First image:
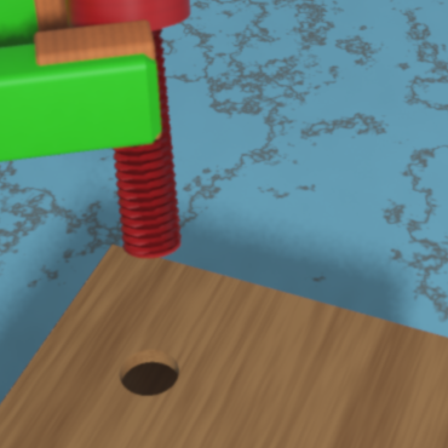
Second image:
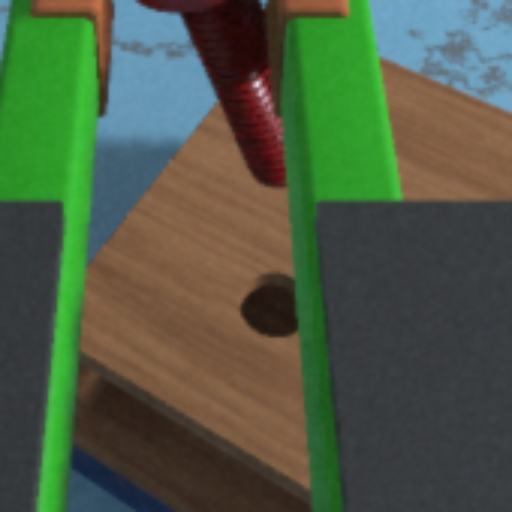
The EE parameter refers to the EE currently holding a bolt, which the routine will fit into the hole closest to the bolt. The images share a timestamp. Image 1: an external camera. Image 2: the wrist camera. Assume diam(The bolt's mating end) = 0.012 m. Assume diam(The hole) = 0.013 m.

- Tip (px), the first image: (152, 246)
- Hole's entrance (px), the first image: (149, 372)
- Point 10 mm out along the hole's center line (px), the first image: (146, 340)
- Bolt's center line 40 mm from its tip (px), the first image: (133, 53)
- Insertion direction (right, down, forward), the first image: [0.04, 0.79, 0.61]
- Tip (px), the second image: (283, 159)
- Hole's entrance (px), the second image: (275, 304)
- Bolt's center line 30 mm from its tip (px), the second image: (232, 35)
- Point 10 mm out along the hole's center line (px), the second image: (277, 272)
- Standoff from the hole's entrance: 37 mm
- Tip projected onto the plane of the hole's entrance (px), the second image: (273, 289)
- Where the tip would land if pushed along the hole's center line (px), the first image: (163, 370)
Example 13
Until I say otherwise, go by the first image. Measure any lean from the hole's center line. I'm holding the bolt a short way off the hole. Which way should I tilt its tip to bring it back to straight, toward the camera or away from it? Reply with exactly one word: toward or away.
away
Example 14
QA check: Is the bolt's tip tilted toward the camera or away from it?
The tip is tilted 17° toward the camera.
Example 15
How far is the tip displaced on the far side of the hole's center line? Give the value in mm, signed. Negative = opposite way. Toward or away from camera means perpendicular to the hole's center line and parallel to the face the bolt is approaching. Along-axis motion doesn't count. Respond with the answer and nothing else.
0
